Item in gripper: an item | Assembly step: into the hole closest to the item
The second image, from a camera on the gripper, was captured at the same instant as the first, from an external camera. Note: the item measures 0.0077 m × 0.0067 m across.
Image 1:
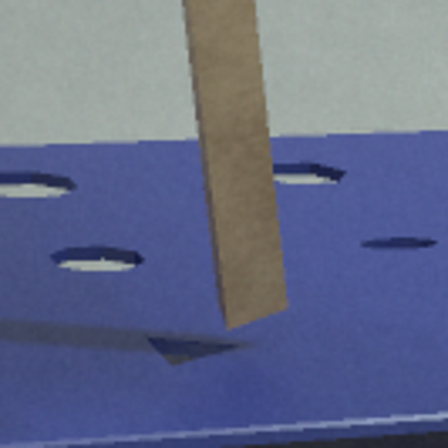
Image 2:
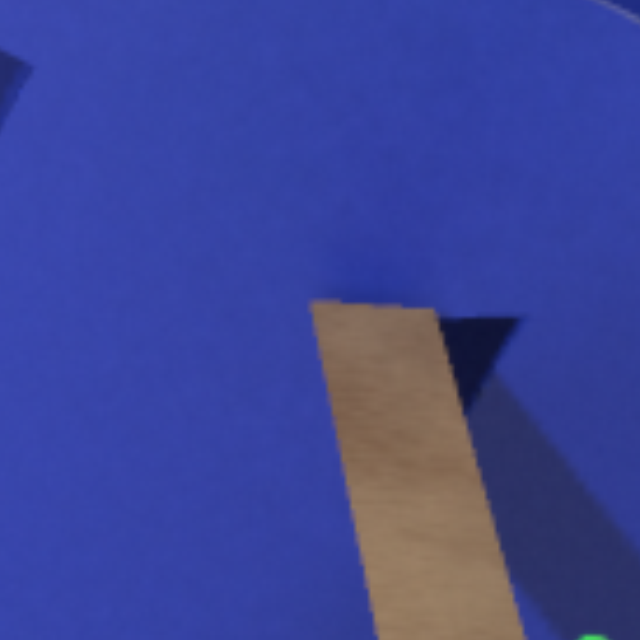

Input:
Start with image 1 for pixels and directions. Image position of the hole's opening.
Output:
[186, 349]
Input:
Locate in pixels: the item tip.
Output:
[245, 314]
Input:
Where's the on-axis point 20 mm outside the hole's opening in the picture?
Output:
[191, 155]
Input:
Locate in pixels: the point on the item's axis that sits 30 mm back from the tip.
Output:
[211, 22]
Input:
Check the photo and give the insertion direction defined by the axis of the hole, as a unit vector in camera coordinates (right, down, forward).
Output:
[-0.04, 0.92, 0.39]
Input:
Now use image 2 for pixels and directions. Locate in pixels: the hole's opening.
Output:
[449, 360]
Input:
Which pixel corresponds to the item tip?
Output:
[366, 337]
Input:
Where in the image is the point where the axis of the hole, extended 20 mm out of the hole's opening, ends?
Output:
[449, 513]
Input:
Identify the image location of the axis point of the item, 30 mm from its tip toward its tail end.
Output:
[430, 612]
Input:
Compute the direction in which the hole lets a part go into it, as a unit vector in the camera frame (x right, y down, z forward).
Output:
[-0.06, -0.33, 0.94]
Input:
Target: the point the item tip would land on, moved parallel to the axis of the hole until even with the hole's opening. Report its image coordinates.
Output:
[368, 313]
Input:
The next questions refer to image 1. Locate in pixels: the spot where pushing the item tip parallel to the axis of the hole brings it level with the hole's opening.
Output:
[243, 347]
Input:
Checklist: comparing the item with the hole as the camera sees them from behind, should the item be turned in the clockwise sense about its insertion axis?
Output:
No
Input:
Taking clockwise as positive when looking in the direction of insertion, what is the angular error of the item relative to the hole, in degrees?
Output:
10°
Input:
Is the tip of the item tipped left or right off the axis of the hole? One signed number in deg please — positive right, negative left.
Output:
+8
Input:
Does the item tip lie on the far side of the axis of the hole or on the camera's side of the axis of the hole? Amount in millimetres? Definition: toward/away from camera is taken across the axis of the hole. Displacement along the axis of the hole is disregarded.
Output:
Far side, 1.4 mm
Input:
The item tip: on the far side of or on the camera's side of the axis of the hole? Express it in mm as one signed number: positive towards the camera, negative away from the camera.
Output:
-1.4
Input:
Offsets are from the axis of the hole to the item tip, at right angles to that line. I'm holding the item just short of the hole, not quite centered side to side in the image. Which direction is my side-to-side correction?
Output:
Leftward.
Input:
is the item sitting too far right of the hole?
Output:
yes
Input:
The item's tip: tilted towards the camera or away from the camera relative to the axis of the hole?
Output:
Away
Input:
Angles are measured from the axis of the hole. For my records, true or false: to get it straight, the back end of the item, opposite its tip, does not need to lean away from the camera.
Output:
False
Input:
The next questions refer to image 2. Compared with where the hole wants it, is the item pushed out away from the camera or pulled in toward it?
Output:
Pulled in
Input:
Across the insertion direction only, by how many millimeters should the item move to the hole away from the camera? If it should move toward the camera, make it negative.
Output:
+3.1 mm
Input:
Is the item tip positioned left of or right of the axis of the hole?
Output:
Left
